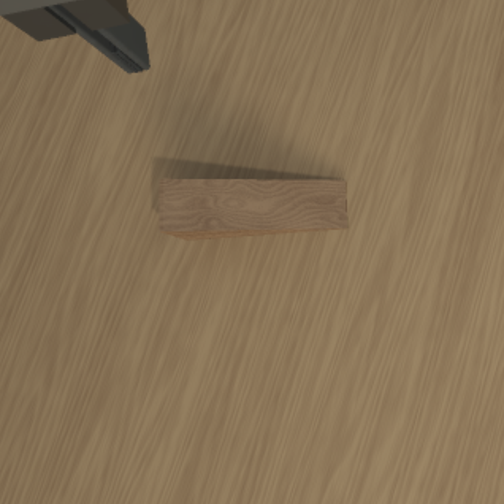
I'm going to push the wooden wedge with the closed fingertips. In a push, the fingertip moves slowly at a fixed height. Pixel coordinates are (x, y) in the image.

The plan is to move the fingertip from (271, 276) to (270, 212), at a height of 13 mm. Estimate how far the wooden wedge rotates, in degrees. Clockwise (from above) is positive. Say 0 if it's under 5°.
-27
